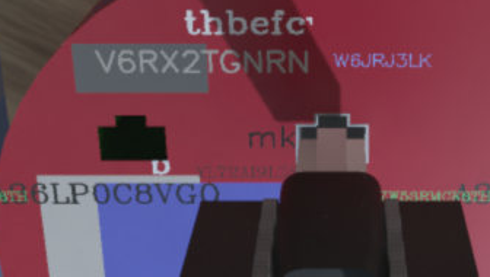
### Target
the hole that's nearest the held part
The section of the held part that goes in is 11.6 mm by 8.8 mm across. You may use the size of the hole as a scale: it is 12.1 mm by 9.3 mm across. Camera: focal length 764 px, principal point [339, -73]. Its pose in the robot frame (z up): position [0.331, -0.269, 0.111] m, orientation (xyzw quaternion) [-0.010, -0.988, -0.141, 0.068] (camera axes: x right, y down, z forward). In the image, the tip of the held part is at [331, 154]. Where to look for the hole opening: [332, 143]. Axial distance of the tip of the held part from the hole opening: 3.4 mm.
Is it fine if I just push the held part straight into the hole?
Yes. It's lined up and straight, so push it straight in.
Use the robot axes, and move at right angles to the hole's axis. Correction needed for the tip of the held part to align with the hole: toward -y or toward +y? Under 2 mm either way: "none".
none
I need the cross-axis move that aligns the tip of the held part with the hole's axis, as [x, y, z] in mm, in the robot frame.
[0.0, -0.1, 0.0]
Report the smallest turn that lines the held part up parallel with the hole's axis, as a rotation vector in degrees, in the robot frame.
[0, 0, 0]
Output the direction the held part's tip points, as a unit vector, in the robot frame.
[-0.14, 0.00, -0.99]
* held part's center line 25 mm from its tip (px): [330, 252]
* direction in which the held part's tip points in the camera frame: [0.00, -0.28, 0.96]
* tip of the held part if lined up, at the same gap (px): [331, 154]
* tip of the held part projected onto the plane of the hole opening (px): [332, 144]
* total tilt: 0 deg
